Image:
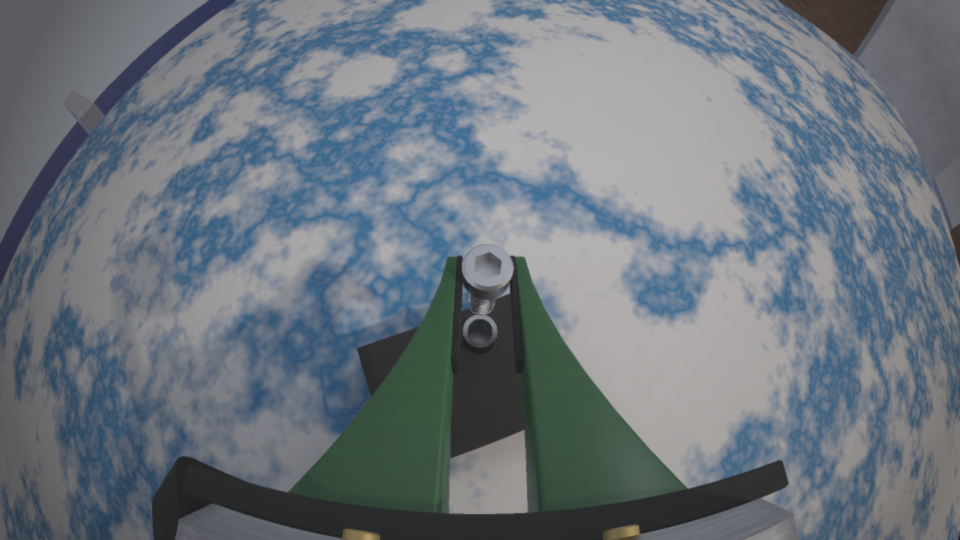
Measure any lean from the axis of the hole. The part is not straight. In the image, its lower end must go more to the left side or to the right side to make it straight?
right

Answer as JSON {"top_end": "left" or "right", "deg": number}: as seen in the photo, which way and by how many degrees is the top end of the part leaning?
{"top_end": "right", "deg": 2}

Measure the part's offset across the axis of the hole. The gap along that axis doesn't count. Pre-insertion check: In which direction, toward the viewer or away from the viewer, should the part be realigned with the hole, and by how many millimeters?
Toward the viewer, 4.2 mm
